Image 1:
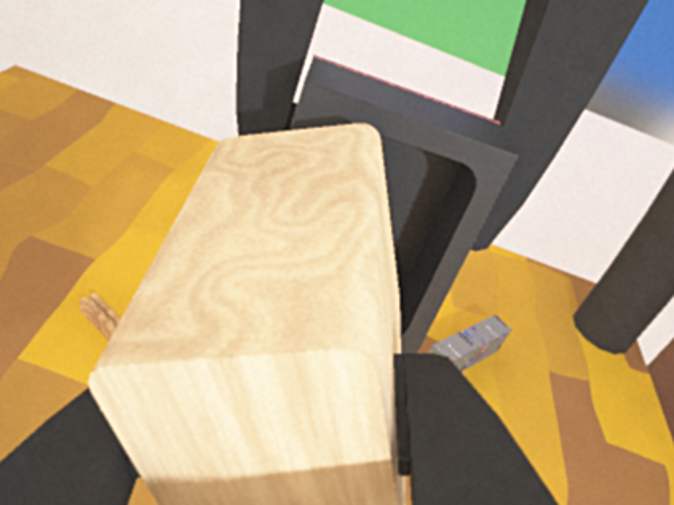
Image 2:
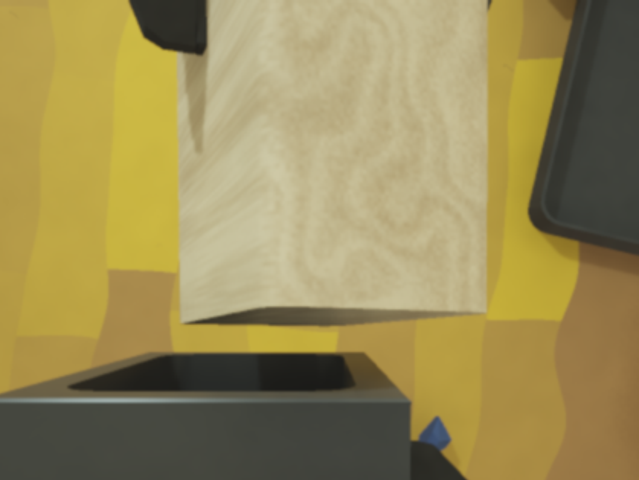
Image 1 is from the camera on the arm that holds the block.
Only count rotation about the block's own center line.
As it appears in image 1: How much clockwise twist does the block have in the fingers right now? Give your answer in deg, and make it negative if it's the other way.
-6
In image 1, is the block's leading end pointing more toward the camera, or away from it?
away
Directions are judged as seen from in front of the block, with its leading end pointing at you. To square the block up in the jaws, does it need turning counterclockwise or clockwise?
counterclockwise
